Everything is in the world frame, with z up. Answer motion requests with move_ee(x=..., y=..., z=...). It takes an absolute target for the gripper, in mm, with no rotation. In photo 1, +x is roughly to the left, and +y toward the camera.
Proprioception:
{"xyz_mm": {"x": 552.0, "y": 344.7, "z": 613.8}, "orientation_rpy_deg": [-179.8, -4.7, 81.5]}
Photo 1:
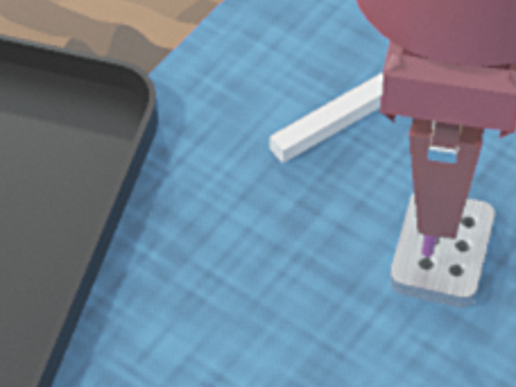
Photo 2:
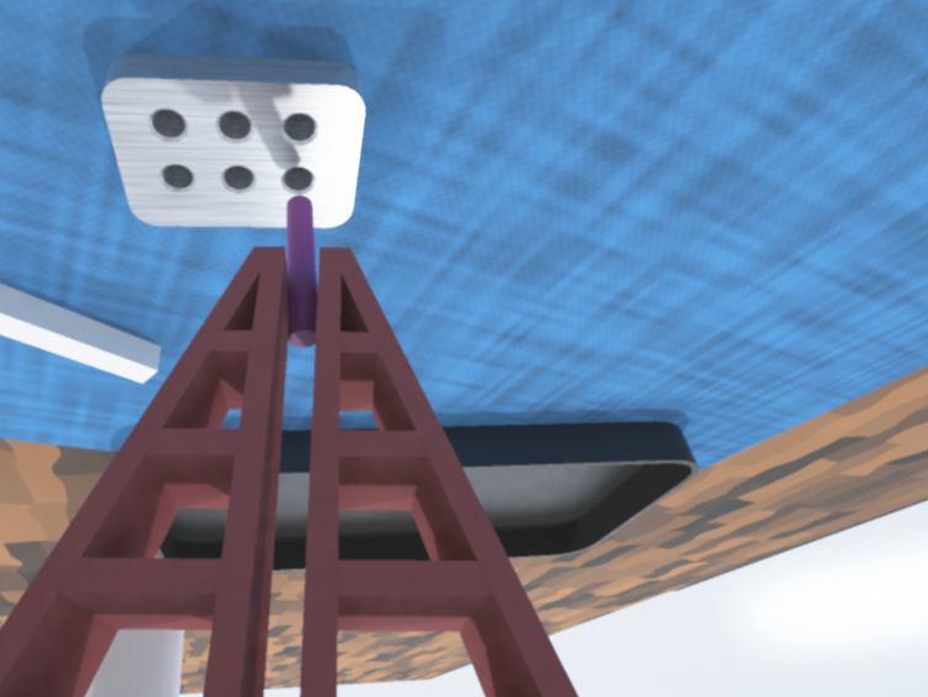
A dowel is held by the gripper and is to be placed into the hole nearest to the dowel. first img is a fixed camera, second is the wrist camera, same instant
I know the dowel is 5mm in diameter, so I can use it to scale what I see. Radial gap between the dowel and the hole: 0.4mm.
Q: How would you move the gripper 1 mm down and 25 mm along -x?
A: move_ee(x=527.0, y=344.7, z=612.8)
